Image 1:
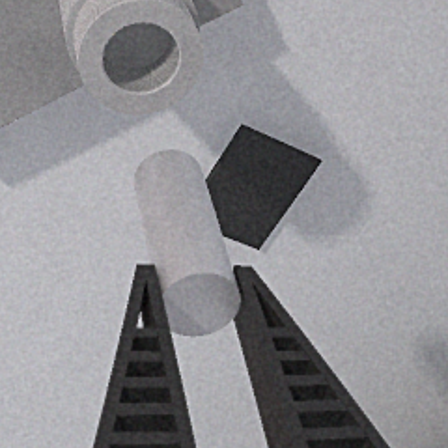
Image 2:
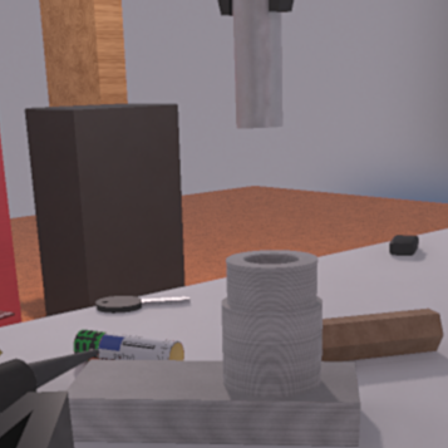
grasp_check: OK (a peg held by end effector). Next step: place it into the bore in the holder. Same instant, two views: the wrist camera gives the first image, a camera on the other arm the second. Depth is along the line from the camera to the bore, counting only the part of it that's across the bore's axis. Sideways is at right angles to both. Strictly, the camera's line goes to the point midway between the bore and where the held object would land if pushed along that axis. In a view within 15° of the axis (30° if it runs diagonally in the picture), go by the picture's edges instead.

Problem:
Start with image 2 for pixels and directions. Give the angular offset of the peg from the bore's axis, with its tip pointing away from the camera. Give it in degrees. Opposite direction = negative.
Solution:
-0.6
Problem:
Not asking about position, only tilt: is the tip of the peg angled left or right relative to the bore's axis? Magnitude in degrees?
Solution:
Right, 0.9 deg
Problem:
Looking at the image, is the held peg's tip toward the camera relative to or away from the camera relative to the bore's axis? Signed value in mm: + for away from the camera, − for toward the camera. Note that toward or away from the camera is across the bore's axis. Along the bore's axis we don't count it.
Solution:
-6.3
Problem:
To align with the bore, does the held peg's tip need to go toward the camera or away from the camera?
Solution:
Away
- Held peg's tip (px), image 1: (168, 179)
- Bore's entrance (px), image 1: (141, 59)
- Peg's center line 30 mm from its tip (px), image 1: (190, 269)
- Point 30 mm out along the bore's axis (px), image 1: (161, 119)
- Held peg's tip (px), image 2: (259, 127)
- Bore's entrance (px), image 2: (271, 258)
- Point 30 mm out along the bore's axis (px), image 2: (271, 166)
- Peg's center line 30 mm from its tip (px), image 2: (257, 21)
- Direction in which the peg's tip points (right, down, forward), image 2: [0.04, 0.92, 0.38]
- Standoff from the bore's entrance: 42.5 mm
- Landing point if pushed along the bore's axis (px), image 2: (260, 262)
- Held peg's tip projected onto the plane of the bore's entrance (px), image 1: (140, 85)
